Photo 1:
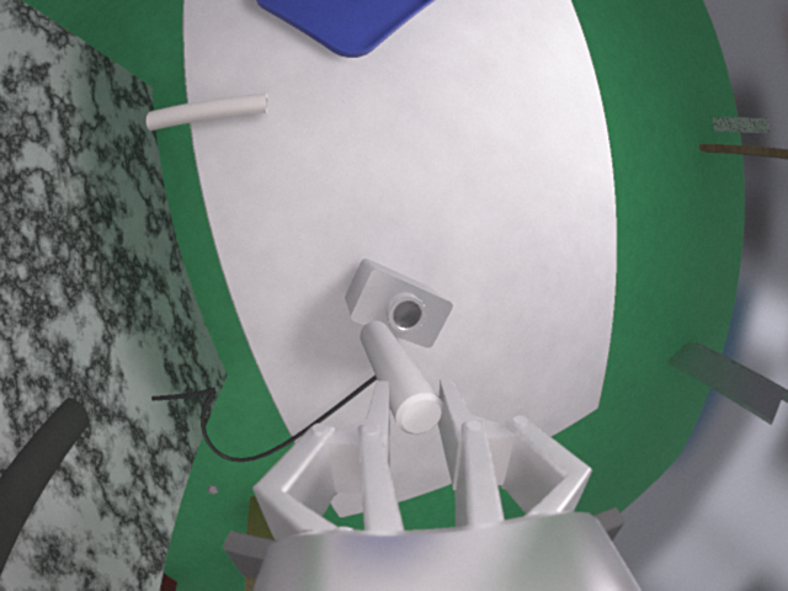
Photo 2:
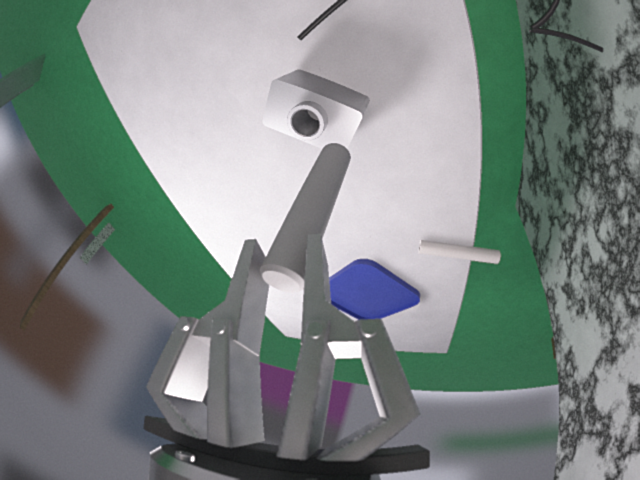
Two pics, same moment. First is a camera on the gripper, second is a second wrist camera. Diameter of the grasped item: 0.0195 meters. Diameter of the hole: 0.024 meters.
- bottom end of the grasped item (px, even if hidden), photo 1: (374, 334)
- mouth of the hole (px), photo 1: (407, 315)
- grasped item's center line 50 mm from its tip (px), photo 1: (392, 367)
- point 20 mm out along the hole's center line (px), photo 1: (415, 324)
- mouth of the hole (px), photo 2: (305, 123)
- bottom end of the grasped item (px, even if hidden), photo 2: (336, 154)
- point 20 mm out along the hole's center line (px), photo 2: (296, 132)
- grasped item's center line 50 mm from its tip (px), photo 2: (313, 205)
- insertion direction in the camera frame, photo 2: [0.28, -0.71, 0.64]
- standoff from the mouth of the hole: 45.0 mm
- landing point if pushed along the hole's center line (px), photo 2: (349, 129)
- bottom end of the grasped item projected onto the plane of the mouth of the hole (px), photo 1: (363, 311)
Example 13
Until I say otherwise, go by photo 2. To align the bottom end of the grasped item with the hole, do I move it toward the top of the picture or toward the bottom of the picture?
up
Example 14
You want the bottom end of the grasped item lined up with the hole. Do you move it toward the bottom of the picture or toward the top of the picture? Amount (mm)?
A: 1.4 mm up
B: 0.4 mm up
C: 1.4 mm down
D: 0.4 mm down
A
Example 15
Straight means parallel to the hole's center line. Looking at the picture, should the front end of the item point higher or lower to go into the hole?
lower
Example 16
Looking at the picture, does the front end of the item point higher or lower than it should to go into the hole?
higher
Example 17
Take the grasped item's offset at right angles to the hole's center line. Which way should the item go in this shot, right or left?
It should go left.
